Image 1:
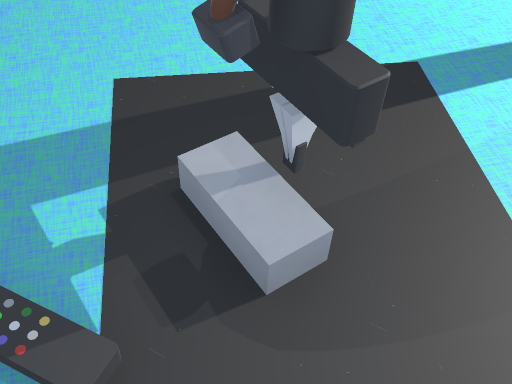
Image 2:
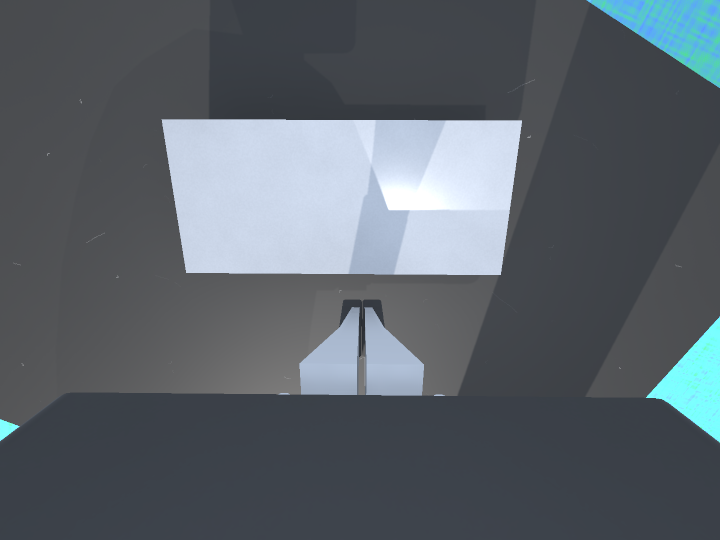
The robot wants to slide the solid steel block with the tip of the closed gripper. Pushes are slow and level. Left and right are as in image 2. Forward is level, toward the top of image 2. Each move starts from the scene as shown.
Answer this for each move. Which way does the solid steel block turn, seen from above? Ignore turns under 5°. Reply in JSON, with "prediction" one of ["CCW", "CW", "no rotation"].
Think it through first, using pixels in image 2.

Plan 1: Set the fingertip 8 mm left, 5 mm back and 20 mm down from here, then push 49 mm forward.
Center of mass: [344, 197]
Path: [347, 303] to [346, 208]
Looking along the push, its line passes 1 mm right of the center of mass.
That leaves almost no lever to turn it.
Answer: {"prediction": "no rotation"}

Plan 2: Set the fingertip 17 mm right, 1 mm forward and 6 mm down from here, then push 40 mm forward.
Center of mass: [344, 197]
Path: [398, 303] to [402, 219]
Looking along the push, its line passes 26 mm right of the center of mass.
Pushing on the right turns it counterclockwise.
Answer: {"prediction": "CCW"}

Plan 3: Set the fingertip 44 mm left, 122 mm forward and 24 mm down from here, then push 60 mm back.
Center of mass: [344, 197]
Path: [257, 18] to [268, 169]
Looking along the push, its line passes 36 mm right of the center of mass.
Pushing on the right turns it counterclockwise.
Answer: {"prediction": "CCW"}

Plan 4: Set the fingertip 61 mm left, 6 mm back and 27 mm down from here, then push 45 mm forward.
Center of mass: [344, 197]
Path: [249, 299] to [241, 217]
Looking along the push, its line passes 53 mm left of the center of mass.
Pushing on the left turns it clockwise.
Answer: {"prediction": "CW"}

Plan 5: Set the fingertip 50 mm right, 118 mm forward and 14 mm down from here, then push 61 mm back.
Center of mass: [344, 197]
Path: [490, 19] to [473, 180]
Looking along the push, its line passes 58 mm left of the center of mass.
Pushing on the left turns it clockwise.
Answer: {"prediction": "CW"}

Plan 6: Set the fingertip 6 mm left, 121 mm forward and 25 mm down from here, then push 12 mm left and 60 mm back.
Center of mass: [344, 197]
Path: [347, 22] to [324, 170]
Looking along the push, its line passes 12 mm right of the center of mass.
Pushing on the right turns it counterclockwise.
Answer: {"prediction": "CCW"}

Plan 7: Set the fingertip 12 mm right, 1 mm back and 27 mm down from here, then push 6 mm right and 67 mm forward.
Center of mass: [344, 197]
Path: [384, 290] to [399, 159]
Looking along the push, its line passes 24 mm right of the center of mass.
Pushing on the right turns it counterclockwise.
Answer: {"prediction": "CCW"}

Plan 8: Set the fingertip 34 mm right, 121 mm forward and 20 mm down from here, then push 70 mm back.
Center of mass: [344, 197]
Path: [447, 16] to [435, 193]
Looking along the push, its line passes 42 mm left of the center of mass.
Pushing on the left turns it clockwise.
Answer: {"prediction": "CW"}
